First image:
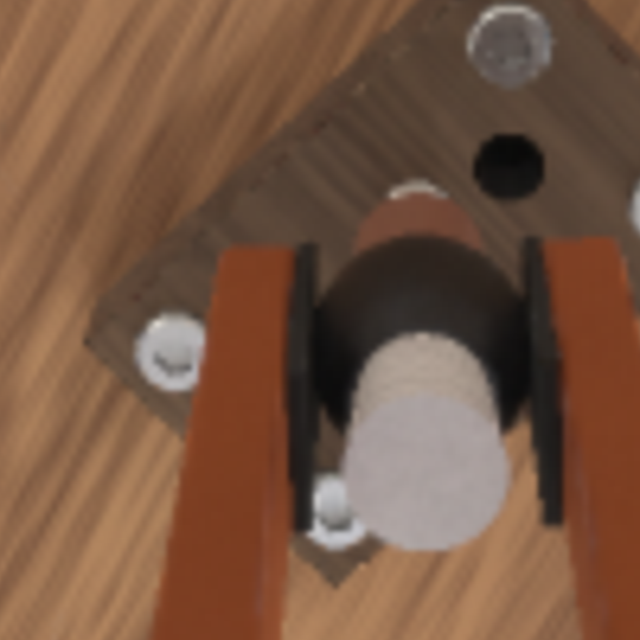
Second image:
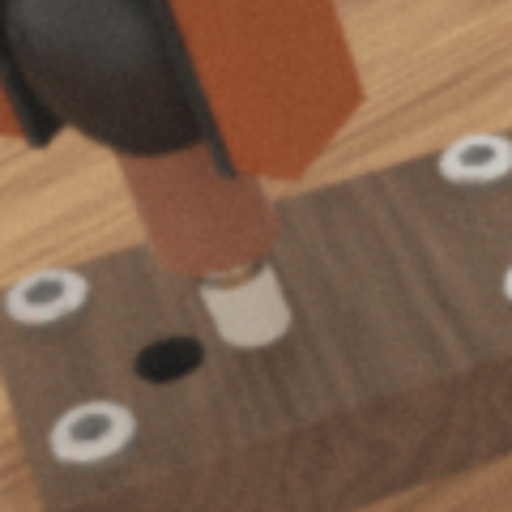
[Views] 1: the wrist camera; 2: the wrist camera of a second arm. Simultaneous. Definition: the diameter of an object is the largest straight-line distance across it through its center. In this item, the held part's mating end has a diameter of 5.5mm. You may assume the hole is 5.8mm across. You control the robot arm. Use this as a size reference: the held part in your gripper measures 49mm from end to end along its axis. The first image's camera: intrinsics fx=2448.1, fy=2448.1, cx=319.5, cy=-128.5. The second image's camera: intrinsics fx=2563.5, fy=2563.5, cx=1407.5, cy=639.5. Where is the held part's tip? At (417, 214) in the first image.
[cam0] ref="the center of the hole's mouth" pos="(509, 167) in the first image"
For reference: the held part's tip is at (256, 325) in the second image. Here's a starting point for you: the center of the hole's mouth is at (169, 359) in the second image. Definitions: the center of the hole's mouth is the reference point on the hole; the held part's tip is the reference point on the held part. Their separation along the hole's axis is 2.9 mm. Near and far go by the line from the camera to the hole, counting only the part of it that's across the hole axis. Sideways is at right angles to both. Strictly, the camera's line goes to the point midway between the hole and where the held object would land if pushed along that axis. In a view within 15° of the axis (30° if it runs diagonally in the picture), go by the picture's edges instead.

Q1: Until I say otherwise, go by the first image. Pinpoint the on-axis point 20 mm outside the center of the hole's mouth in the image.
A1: (522, 249)
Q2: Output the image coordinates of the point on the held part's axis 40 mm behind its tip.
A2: (423, 413)
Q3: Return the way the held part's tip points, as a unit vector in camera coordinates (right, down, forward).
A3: [0.03, -0.17, 0.98]
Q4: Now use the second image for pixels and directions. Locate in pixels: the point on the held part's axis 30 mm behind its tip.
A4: (121, 25)
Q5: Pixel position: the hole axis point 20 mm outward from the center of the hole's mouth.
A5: (77, 170)
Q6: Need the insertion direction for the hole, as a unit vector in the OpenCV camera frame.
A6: [-0.01, 0.65, 0.76]
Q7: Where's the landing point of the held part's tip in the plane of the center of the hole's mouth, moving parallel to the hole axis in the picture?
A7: (267, 350)
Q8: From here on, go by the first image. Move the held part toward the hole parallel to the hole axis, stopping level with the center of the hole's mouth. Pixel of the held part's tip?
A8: (416, 203)
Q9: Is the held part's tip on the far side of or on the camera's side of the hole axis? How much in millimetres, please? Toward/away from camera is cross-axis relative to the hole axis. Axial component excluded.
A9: far side, 2.3 mm
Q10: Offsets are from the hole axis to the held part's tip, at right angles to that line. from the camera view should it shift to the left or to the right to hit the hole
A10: to the right
